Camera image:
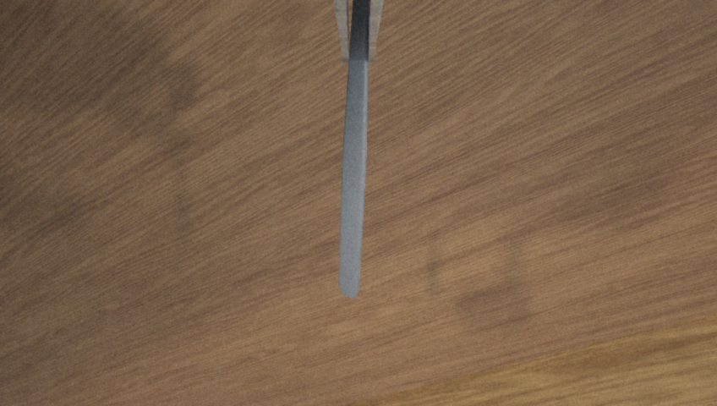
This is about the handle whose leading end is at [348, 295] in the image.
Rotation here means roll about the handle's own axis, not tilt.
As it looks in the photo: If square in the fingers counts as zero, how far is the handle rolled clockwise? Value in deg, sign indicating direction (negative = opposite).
26
